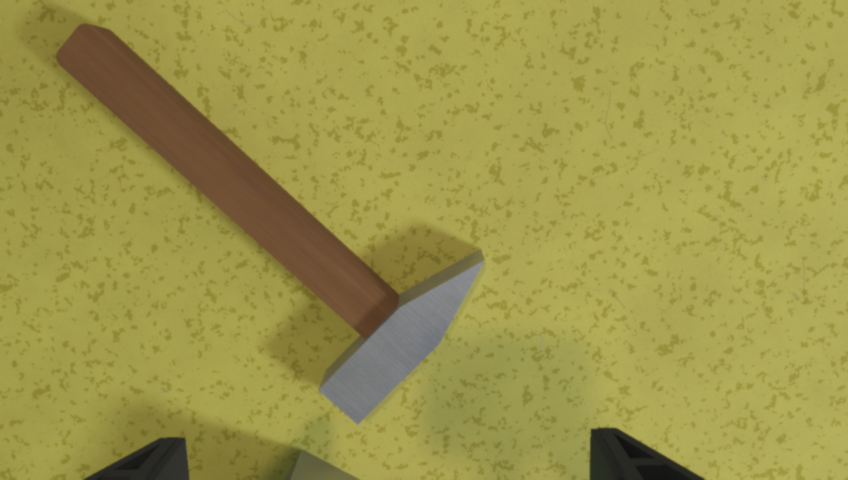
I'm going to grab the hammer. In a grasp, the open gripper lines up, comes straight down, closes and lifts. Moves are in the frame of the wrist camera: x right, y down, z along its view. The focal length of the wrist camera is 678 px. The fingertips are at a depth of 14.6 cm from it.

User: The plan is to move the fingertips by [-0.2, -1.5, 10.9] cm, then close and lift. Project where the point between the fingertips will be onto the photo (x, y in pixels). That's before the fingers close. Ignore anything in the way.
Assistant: [397, 330]

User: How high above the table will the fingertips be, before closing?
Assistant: 2.4 cm

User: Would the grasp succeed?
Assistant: No.

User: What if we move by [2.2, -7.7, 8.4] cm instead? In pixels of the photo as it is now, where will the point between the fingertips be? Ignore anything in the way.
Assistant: [467, 156]

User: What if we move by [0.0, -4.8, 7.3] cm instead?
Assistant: [400, 243]

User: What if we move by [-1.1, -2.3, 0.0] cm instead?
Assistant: [339, 360]
